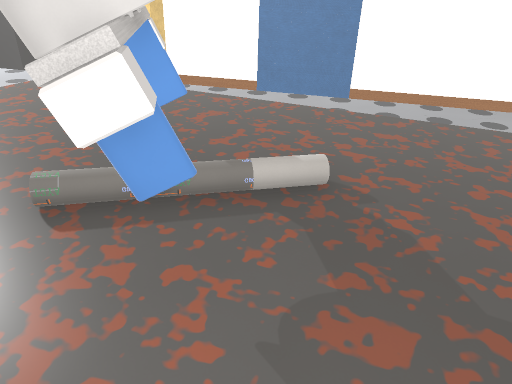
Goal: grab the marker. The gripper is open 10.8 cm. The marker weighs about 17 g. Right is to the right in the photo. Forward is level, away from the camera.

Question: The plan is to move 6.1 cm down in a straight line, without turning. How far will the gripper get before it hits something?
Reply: About 2.8 cm
